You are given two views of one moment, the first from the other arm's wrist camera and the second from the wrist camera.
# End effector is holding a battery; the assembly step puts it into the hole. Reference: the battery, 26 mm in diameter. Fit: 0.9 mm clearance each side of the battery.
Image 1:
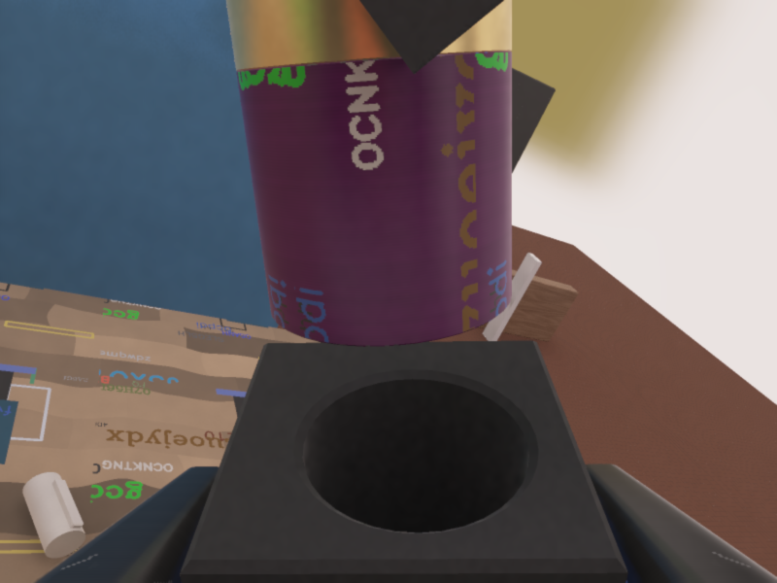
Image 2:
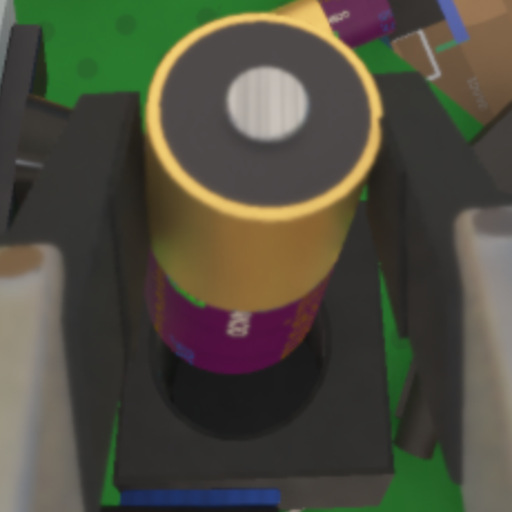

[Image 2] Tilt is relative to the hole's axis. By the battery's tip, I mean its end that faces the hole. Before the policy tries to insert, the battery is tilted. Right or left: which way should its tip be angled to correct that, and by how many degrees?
Right, 7 degrees

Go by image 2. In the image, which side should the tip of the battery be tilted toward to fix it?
Right

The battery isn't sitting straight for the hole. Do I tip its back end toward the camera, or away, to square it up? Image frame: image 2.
Toward

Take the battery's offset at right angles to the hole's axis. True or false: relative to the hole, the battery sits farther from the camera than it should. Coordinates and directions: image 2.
True

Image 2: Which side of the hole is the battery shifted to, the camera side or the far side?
The far side, 2.7 mm.
